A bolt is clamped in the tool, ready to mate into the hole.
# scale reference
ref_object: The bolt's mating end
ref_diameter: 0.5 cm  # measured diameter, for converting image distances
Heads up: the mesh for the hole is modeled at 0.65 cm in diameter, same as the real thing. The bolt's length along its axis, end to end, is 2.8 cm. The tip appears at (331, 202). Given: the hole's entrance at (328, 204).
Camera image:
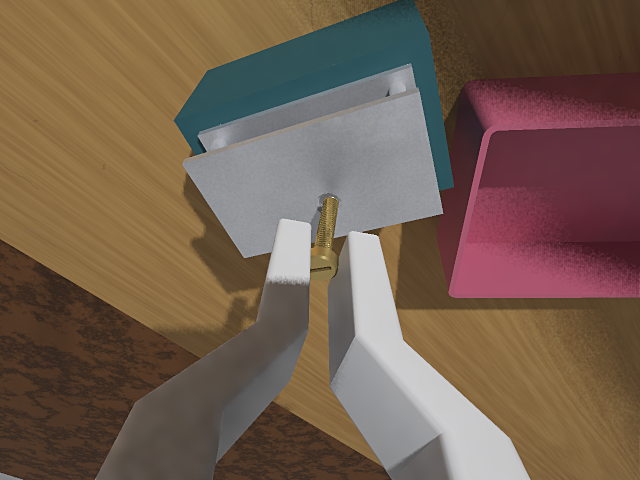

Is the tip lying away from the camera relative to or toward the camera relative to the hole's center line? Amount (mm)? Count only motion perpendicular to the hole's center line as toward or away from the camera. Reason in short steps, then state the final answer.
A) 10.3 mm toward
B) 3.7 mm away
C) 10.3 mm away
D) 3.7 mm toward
Tip at (331, 202), hole at (328, 204)
Gap along the axis ≈ 3.9 mm
Pushed straight in, it lands at (331, 195)
Its miss has a component of 9.4 px toward the camera
Scale that way ≈ 2.52 px/mm
Offset = 9.4 / 2.52 = 3.7 mm
Answer: D
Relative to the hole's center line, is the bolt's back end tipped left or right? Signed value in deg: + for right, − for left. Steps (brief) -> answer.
Tip at (331, 202)
20 mm back along its center line: (323, 247)
If it were straight, that would be at (328, 247)
The difference has a component of 5.4 px left
At about 3.68 px/mm, that's 5.4 / 3.68 = 1.5 mm
Its back end leans asin(1.5 / 20) = 4° that way, so its tip points right
Answer: -4
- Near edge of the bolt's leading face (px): (331, 196)
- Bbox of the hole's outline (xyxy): [318, 196, 338, 212]
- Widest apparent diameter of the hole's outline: 20 px
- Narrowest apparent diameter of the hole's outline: 16 px
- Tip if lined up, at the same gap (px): (328, 212)
